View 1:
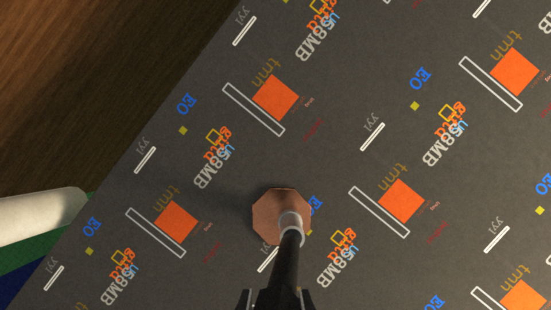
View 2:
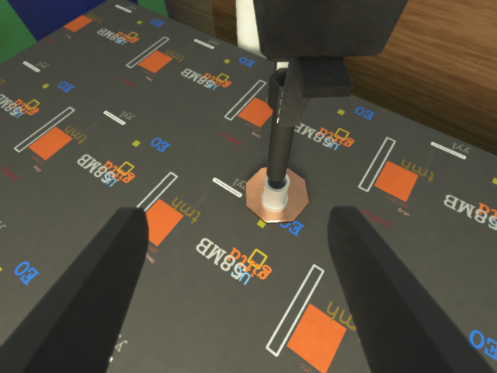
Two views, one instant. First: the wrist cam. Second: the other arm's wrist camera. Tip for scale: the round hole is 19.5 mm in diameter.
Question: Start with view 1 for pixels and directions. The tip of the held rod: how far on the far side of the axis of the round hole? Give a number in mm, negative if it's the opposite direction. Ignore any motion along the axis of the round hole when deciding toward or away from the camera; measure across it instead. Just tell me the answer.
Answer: 1

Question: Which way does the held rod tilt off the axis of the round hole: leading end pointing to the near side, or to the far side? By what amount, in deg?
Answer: far side, 4°

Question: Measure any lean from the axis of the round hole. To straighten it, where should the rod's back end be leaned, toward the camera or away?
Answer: It should be leaned away from the camera.

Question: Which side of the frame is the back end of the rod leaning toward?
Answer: Left

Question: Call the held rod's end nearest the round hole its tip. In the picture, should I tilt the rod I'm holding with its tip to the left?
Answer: Yes

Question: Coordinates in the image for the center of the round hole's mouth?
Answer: (292, 238)

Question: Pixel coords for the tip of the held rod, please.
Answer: (290, 243)

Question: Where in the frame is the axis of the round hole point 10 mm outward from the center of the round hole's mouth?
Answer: (293, 243)

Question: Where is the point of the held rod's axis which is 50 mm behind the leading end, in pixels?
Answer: (284, 275)

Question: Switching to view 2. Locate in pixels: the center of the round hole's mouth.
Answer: (277, 180)

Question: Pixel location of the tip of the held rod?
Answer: (276, 173)

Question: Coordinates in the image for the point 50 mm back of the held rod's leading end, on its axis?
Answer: (281, 135)

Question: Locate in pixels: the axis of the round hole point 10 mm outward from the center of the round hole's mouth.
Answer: (277, 175)

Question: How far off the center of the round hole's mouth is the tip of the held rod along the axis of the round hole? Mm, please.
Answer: 9 mm

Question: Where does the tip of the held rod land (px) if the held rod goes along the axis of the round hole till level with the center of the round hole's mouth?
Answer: (275, 178)

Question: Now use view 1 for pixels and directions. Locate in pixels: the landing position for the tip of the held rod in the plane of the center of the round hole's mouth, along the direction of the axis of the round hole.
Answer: (289, 239)
